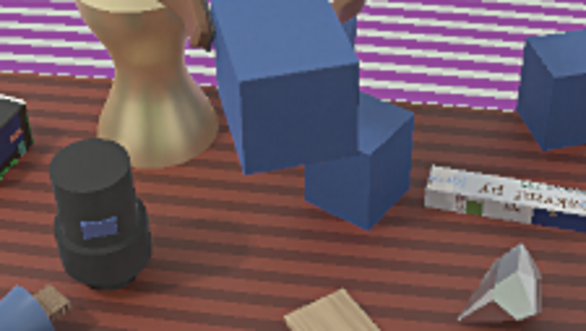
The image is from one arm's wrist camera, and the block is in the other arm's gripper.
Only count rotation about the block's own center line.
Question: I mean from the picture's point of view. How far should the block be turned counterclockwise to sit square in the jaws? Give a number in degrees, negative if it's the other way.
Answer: -19
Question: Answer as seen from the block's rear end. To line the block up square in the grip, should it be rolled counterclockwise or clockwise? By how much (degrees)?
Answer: counterclockwise, 19°
